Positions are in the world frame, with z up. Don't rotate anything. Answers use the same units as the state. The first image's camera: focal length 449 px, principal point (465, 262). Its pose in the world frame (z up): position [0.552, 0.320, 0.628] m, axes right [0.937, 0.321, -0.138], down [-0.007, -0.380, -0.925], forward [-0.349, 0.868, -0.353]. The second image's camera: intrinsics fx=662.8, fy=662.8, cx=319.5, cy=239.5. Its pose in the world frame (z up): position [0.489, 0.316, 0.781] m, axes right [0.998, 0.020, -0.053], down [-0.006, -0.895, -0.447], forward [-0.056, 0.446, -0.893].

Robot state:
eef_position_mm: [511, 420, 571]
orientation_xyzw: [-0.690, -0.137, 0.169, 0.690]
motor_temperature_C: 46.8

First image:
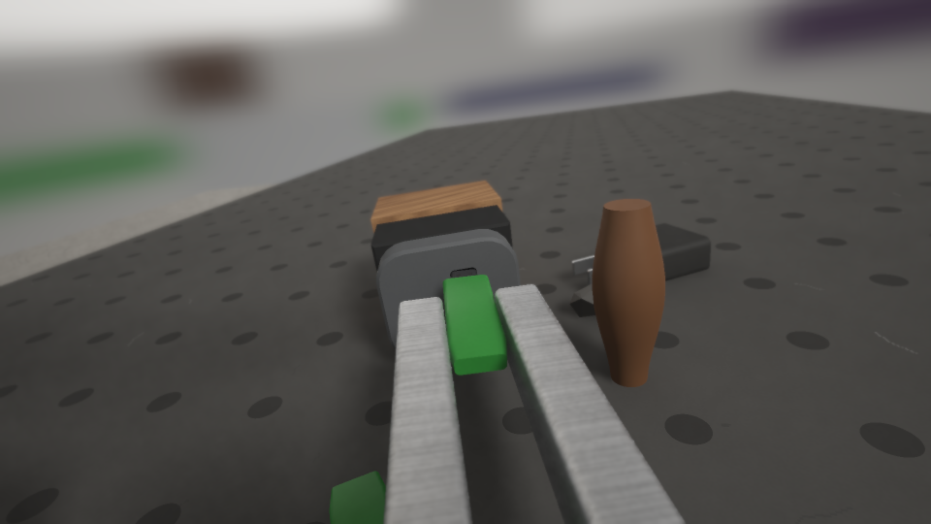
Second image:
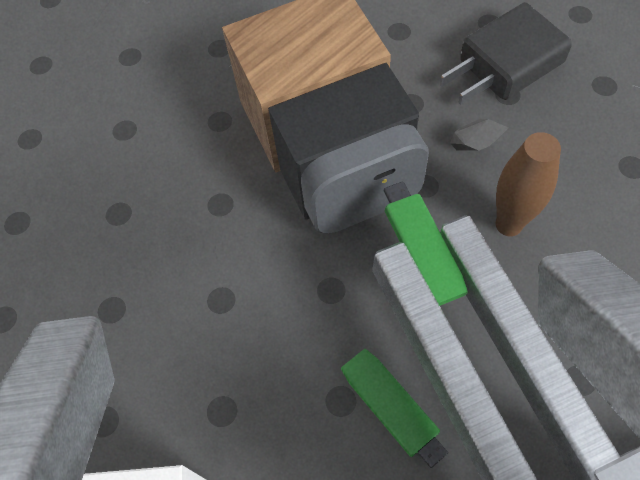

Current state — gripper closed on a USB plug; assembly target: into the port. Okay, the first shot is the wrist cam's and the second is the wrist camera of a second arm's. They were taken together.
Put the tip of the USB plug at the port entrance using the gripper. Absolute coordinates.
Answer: [508, 427, 568]
